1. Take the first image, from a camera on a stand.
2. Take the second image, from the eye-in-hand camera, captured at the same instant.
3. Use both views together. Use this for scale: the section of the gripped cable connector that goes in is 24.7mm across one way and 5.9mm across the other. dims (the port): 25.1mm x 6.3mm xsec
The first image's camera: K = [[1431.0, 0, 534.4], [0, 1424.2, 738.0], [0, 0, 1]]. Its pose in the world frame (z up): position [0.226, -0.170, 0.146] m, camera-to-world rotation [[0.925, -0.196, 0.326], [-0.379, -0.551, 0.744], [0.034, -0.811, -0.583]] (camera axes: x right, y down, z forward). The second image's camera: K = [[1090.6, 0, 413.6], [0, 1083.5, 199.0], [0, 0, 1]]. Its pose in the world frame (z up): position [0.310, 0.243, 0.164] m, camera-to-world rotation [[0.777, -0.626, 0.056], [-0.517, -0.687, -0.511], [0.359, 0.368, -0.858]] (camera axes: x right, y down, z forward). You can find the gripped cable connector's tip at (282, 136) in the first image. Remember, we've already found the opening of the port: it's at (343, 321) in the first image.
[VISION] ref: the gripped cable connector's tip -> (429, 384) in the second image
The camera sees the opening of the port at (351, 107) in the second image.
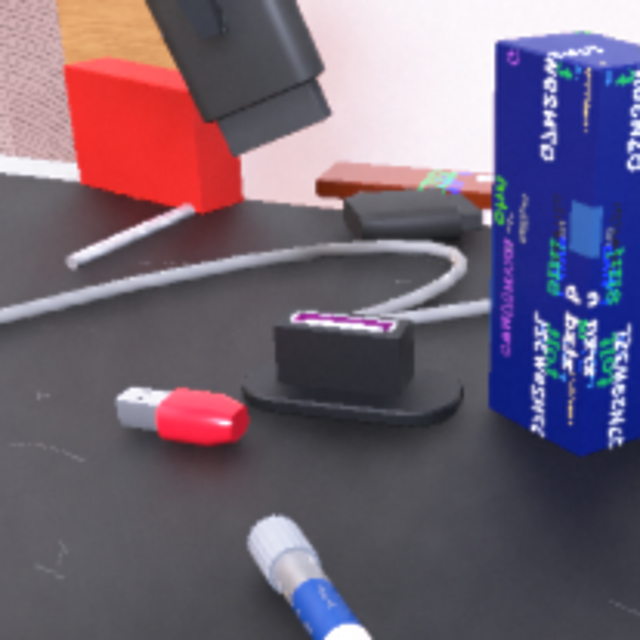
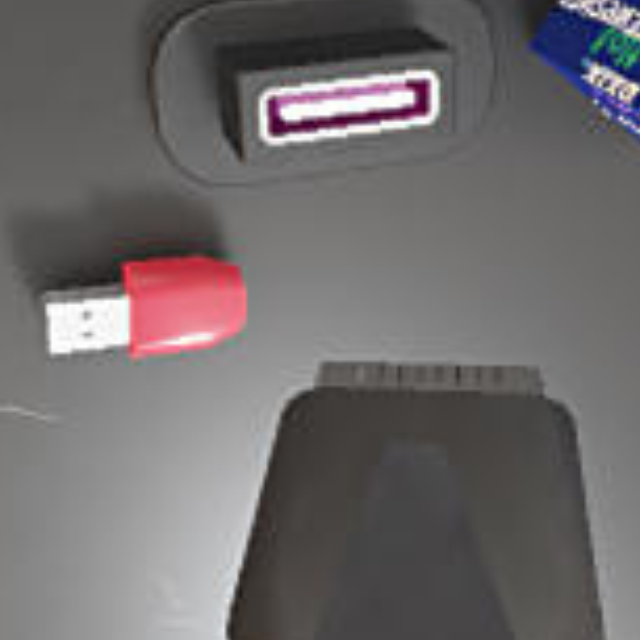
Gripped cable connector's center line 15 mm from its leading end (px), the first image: (251, 68)
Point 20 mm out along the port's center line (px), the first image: (340, 241)
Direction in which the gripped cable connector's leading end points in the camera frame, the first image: [0.37, 0.78, 0.50]
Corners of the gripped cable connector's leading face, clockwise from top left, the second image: (319, 359), (542, 365), (539, 410), (320, 403)
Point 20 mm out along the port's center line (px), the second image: (398, 152)
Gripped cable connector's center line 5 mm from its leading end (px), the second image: (428, 411)
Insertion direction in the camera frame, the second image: [-0.36, -0.37, 0.86]
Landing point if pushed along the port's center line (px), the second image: (311, 221)
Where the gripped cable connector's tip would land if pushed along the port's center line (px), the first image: (296, 342)

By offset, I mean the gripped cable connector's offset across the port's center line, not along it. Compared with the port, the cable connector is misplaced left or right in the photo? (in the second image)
Left

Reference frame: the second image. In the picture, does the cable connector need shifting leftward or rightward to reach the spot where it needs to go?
It needs shifting rightward.

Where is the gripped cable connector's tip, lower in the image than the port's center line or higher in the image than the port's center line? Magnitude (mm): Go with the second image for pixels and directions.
17.3 mm lower

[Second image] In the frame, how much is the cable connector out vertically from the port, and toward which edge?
17.3 mm, toward the bottom edge

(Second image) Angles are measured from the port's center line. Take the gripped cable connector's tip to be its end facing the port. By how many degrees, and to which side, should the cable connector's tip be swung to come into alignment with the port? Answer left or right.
24 degrees, left

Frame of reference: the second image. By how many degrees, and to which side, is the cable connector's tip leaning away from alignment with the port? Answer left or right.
24 degrees, right
